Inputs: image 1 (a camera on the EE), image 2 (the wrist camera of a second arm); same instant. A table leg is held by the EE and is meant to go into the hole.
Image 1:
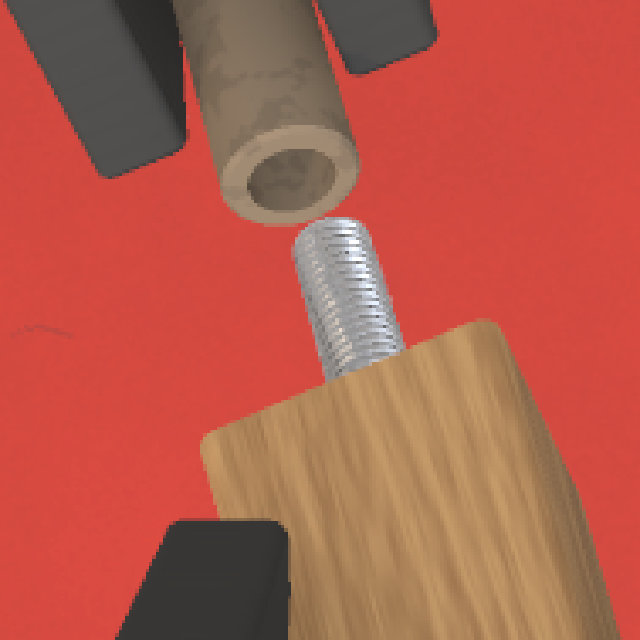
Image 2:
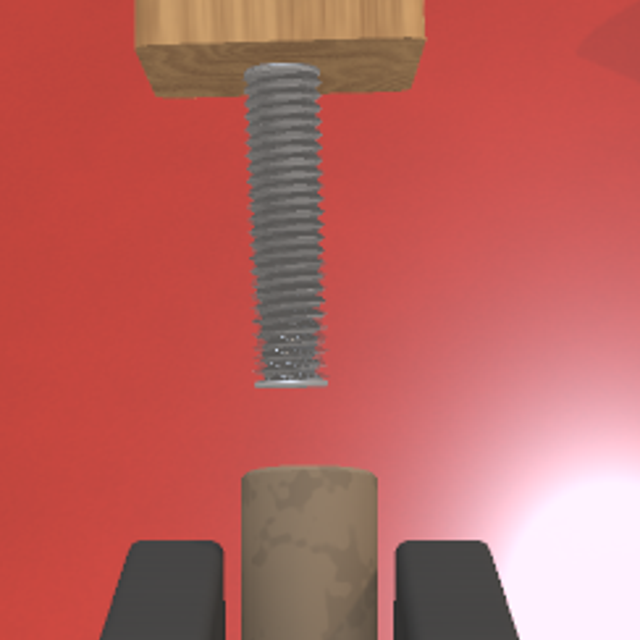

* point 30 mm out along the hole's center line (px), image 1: (384, 509)
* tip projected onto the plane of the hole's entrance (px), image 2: (291, 474)
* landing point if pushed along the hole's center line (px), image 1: (311, 176)
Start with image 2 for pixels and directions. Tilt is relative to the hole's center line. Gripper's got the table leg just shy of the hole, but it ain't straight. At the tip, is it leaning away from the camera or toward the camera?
Away
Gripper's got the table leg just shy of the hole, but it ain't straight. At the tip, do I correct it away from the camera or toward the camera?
Toward
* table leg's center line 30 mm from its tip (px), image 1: (418, 544)
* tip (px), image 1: (331, 246)
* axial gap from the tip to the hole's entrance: 0.7 cm
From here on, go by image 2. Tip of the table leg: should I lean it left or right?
Left.
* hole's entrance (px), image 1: (292, 180)
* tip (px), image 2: (291, 387)
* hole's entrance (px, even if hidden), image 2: (309, 474)
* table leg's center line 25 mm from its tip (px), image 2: (281, 53)
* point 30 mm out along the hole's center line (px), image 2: (309, 89)
